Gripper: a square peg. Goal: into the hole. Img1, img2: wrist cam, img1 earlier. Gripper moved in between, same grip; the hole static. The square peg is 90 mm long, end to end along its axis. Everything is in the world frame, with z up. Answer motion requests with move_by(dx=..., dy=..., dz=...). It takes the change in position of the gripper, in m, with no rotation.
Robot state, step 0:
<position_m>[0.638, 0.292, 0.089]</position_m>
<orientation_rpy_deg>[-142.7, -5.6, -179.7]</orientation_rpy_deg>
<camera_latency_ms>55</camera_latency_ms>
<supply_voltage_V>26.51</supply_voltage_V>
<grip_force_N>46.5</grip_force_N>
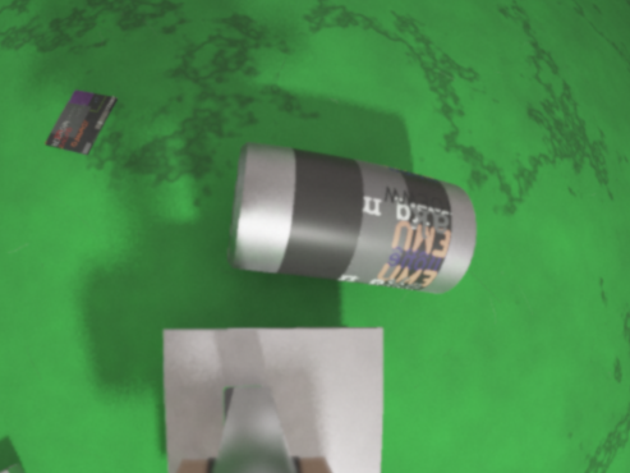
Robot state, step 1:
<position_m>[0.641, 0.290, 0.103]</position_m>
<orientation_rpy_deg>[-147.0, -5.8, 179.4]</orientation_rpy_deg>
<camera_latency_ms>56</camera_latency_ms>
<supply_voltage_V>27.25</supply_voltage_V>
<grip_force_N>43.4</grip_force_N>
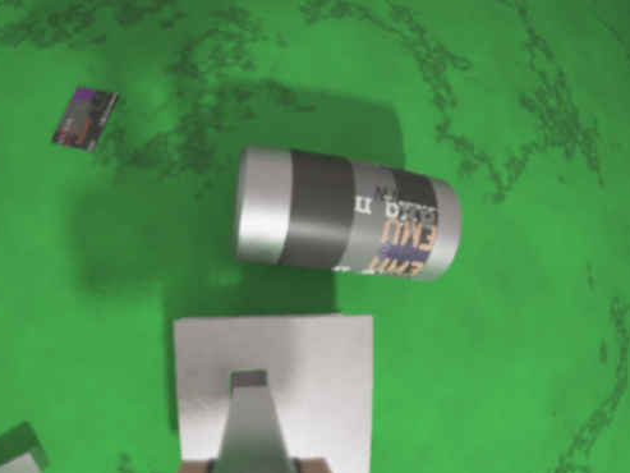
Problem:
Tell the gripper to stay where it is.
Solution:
move_by(dx=0.000, dy=0.000, dz=0.000)
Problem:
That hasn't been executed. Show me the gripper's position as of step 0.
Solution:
[0.638, 0.292, 0.089]
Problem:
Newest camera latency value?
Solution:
56 ms
